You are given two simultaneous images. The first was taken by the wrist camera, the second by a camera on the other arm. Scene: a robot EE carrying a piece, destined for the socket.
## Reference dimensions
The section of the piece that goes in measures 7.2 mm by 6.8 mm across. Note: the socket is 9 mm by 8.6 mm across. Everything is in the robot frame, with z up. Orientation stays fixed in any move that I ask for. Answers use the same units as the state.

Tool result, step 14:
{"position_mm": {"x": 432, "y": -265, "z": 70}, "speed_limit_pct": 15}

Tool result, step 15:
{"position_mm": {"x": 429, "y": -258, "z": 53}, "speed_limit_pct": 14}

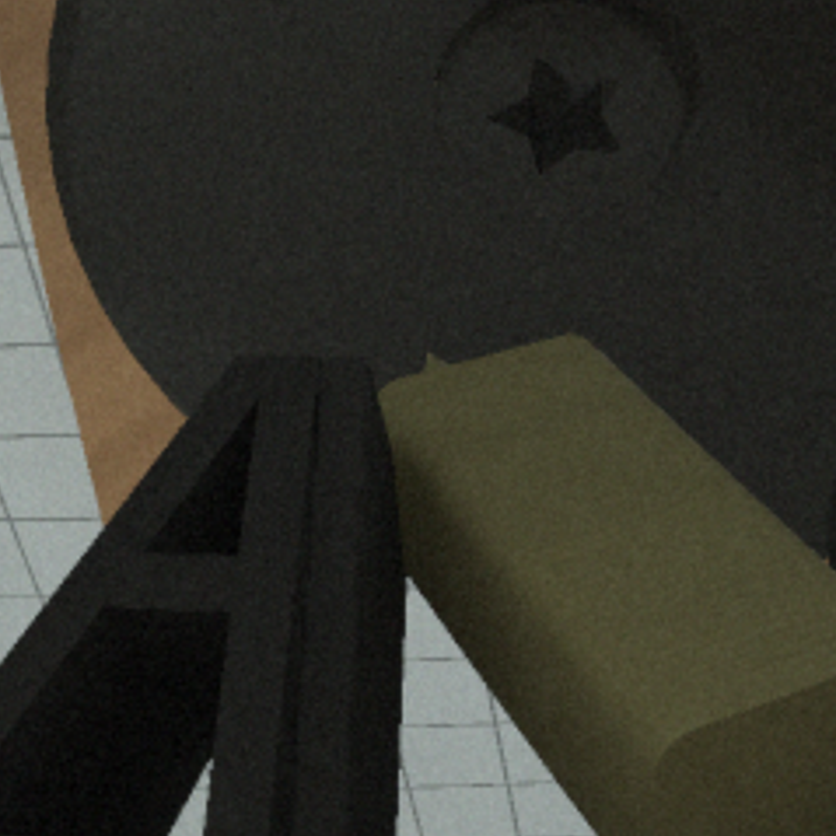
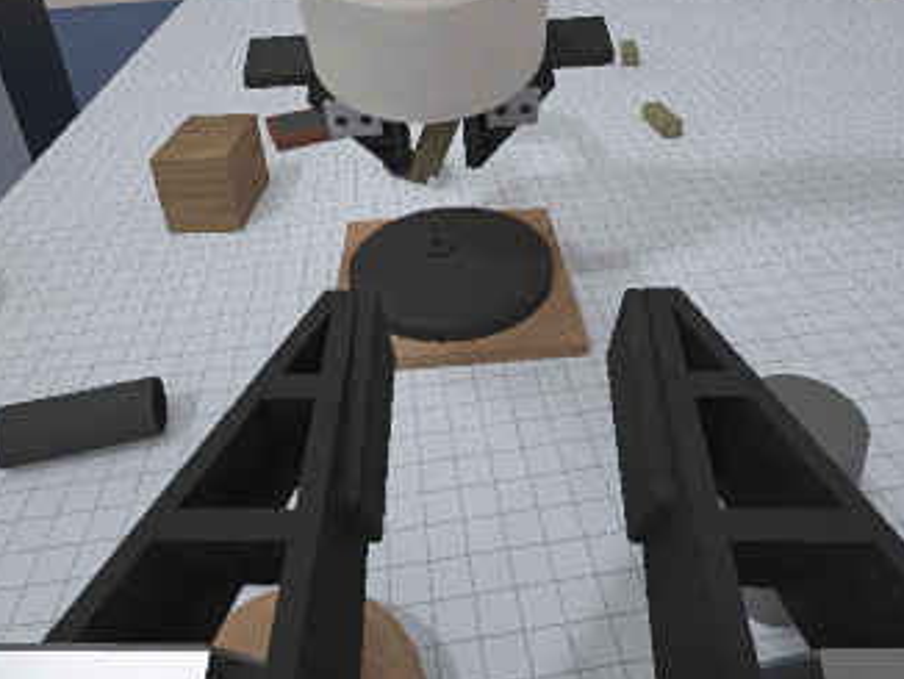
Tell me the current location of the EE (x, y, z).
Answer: {"x": 429, "y": -258, "z": 53}

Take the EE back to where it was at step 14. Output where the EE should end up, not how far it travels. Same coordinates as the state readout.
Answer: {"x": 432, "y": -265, "z": 70}
